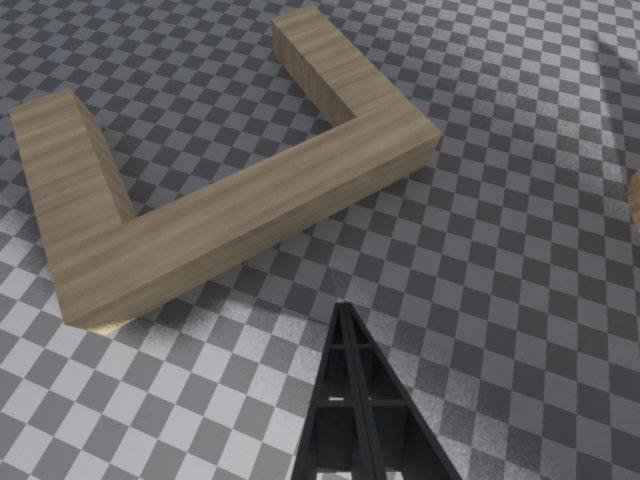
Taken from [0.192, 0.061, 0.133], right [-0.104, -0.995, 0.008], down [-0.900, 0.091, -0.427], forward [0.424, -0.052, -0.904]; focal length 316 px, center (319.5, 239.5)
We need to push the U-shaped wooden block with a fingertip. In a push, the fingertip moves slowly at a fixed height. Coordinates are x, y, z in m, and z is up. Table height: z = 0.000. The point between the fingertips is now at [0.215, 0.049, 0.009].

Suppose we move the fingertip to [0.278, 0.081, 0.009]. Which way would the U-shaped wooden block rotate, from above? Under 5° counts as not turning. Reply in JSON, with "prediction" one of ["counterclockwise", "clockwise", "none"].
{"prediction": "none"}
